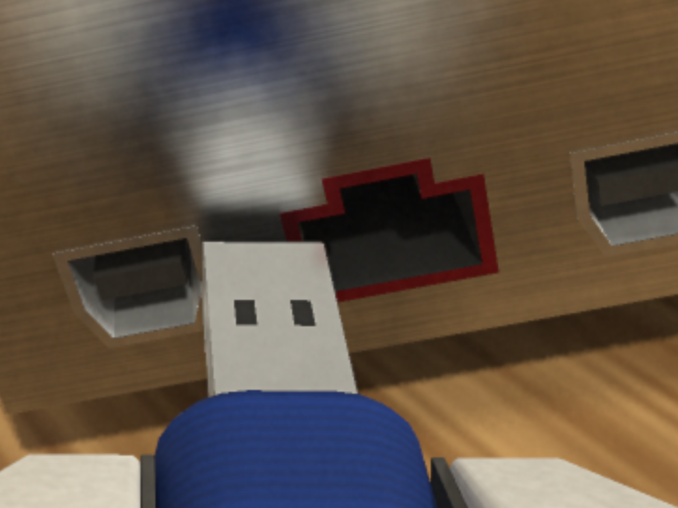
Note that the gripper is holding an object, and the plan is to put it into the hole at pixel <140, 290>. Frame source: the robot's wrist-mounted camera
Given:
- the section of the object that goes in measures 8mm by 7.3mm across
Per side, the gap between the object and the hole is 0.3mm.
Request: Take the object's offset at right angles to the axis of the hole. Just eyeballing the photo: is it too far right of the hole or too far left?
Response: It's too far right.
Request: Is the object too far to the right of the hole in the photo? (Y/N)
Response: Y
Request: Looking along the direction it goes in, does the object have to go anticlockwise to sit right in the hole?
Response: Yes
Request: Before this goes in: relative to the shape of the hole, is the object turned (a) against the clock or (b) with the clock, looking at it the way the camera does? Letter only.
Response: b
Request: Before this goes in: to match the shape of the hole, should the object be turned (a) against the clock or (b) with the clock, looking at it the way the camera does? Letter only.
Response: a
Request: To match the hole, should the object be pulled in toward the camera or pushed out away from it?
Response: Pushed out
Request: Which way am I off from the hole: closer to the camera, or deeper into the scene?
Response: Closer to the camera.
